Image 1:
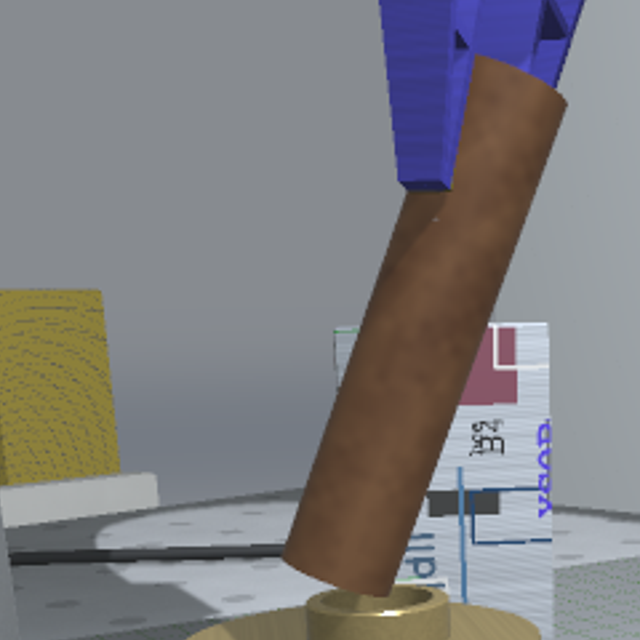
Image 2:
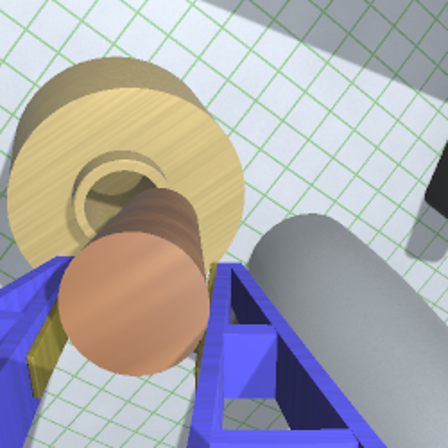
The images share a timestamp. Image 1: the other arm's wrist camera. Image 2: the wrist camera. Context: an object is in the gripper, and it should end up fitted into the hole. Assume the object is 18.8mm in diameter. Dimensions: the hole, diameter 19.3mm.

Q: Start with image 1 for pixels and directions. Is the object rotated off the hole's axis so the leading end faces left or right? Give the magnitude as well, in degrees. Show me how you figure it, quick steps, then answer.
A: Leading end at (335, 575)
50 mm back along its center line: (440, 281)
If it were straight, that would be at (315, 257)
The difference has a component of 123.1 px right
At about 6.45 px/mm, that's 123.1 / 6.45 = 19.1 mm
Its back end leans asin(19.1 / 50) = 22° that way, so its leading end points left
=> left, 22°
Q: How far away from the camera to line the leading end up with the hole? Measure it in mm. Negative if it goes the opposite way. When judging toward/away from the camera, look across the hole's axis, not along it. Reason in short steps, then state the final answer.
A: Image 1: leading end at (335, 575), hole at (377, 597)
Image 2: leading end at (159, 226), hole at (123, 207)
Let g be the gap along the axis, d the offset away from image 1's camera, and s the offset to the right in image 1
s ≈ -6.7 mm
In image 1 it looks 3.9 mm out along the axis: 0.98 g + 0.21 d = 3.9
In image 2 it looks 7.1 mm across the axis (right is positive): -0.96 d - 0.27 s = 7.1
Solving: g = 5.2 mm, d = -5.5 mm
=> 5.5
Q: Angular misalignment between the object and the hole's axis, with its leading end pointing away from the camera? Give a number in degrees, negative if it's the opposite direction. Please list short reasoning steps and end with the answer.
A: If it were straight, the object would be seen about 79° from end-on
It's seen about 80° from end-on
Its back end leans 80 - 79 = 1° away from the camera, so its leading end points towards the camera
=> -1
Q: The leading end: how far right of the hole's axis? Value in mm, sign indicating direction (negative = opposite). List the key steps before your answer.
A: Leading end at (335, 575), hole at (377, 597)
Gap along the axis ≈ 5.2 mm
Pushed straight in, it lands at (337, 606)
Its miss has a component of 40.2 px left
Scale that way ≈ 5.99 px/mm
Offset = 40.2 / 5.99 = 6.7 mm
=> -6.7
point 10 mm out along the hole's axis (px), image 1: (374, 539)
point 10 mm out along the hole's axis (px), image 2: (128, 224)
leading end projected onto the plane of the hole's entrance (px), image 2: (156, 217)
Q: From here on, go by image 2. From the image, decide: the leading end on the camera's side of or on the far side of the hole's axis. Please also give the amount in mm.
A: far side, 5.3 mm
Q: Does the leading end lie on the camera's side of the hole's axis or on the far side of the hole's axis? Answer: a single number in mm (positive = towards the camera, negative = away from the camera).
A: -5.3
